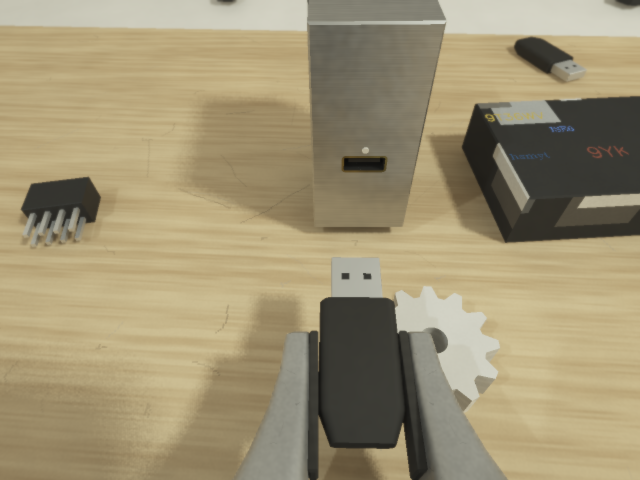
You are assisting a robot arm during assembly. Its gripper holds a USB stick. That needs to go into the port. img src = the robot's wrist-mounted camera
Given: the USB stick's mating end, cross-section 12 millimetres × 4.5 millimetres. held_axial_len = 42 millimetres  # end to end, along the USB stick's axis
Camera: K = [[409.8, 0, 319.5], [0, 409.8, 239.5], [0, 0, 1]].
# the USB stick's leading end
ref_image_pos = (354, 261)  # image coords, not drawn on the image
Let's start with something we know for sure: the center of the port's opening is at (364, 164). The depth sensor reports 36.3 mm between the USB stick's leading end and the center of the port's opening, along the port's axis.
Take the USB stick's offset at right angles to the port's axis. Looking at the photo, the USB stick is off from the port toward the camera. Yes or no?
No

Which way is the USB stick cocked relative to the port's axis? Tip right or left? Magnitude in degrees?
0 deg

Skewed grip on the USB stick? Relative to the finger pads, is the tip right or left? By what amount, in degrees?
Right, 1 deg

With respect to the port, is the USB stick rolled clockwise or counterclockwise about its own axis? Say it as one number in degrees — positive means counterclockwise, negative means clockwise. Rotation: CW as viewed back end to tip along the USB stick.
-1

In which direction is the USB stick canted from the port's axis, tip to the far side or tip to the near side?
Near side
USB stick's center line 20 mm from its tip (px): (358, 335)
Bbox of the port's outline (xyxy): [343, 157, 385, 170]
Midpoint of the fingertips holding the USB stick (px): (357, 338)
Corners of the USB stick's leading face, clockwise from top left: (331, 256), (379, 257), (377, 267), (331, 266)
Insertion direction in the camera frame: [0.01, -0.77, 0.64]
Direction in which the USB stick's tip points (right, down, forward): [0.01, -0.80, 0.60]
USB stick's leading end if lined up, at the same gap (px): (372, 258)
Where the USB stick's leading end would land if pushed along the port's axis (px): (350, 168)
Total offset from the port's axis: 4.6 mm
